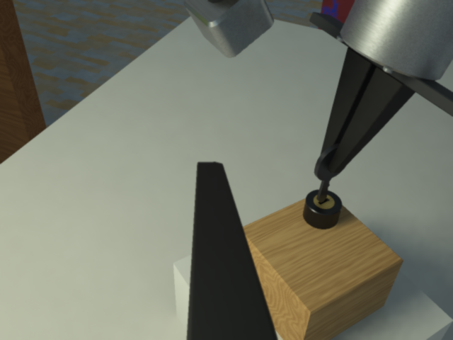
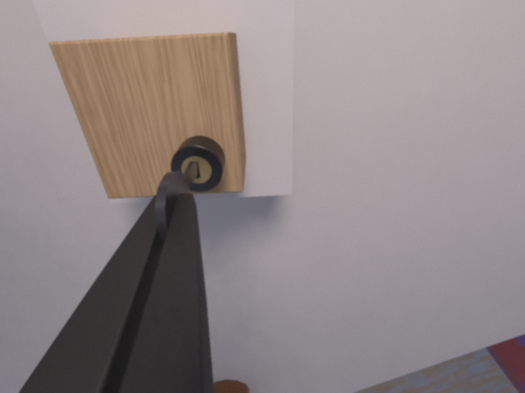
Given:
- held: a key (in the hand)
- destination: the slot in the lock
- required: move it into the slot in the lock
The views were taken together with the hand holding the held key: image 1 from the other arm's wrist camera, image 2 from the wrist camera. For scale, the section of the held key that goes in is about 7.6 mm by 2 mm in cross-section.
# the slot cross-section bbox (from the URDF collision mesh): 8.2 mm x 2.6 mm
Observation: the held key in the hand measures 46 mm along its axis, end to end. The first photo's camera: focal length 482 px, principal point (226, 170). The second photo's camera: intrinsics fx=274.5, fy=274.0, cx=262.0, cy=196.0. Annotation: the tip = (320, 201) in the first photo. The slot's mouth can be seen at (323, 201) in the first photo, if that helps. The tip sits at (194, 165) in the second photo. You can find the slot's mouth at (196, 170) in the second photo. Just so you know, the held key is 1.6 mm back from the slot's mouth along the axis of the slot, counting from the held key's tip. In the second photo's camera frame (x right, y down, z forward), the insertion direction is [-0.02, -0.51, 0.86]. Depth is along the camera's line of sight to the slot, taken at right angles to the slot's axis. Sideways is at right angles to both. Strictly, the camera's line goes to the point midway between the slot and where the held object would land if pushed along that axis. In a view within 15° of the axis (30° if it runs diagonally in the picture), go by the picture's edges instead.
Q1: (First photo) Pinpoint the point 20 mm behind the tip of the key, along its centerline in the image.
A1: (327, 178)
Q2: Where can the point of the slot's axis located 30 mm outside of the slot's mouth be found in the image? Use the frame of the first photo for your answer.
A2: (332, 166)
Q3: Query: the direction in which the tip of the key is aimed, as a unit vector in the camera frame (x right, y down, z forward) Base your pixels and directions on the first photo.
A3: [-0.09, 0.75, 0.65]
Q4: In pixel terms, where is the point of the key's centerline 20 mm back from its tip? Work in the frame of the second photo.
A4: (184, 189)
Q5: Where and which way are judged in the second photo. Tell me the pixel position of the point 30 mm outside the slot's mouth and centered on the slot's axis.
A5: (181, 205)
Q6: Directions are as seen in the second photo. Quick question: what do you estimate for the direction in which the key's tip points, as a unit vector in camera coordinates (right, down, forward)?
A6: [0.00, -0.55, 0.83]
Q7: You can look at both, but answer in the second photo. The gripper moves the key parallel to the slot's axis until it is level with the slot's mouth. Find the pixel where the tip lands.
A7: (195, 164)
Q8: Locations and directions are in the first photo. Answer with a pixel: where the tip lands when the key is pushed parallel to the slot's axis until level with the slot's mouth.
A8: (320, 202)
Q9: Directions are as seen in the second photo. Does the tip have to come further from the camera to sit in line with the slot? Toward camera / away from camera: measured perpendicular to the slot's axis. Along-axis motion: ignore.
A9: yes
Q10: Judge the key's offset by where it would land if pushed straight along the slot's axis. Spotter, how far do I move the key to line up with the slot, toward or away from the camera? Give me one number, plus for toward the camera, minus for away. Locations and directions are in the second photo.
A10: -2 mm
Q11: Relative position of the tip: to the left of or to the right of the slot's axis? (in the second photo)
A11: left
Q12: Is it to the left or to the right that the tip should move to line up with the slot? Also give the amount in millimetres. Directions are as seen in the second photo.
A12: 1 mm right
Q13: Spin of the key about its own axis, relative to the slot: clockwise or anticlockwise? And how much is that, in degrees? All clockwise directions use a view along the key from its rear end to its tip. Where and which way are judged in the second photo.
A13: 1 deg clockwise
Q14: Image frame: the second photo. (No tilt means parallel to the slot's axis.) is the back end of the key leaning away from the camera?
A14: yes
